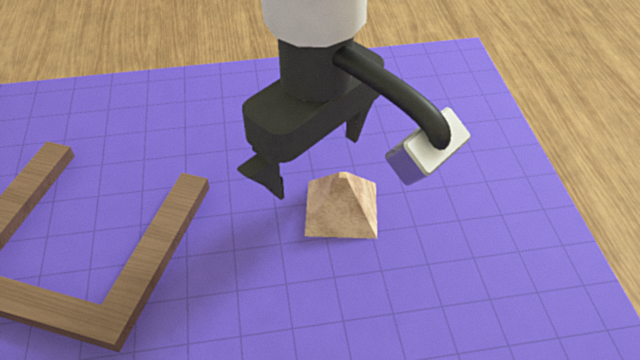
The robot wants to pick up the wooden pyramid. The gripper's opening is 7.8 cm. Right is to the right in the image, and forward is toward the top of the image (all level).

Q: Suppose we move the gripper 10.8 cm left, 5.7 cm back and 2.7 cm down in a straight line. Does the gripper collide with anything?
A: Yes.
